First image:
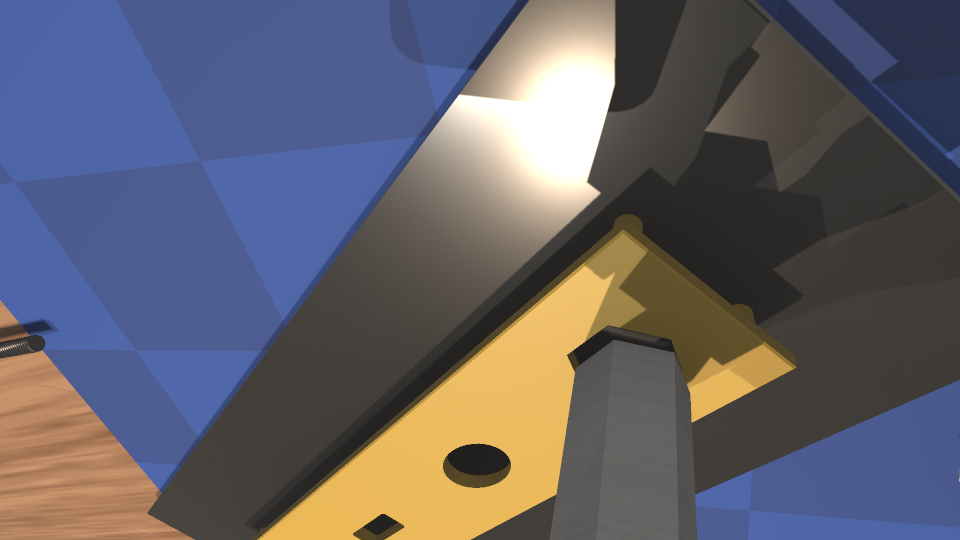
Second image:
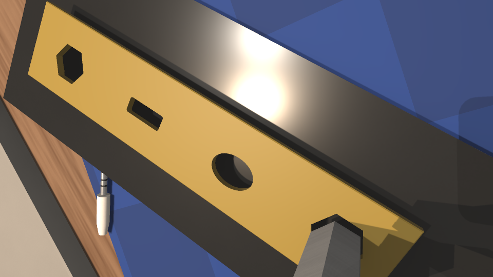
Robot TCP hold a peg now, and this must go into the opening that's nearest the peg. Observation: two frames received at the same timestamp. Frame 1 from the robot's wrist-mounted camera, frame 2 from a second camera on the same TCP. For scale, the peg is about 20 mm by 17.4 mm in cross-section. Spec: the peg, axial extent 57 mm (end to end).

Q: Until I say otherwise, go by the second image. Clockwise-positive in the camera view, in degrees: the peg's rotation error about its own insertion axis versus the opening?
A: -2°

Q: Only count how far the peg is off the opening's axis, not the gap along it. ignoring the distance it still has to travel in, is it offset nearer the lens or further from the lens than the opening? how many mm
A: further from the lens, 1.3 mm

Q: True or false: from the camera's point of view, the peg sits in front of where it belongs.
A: False
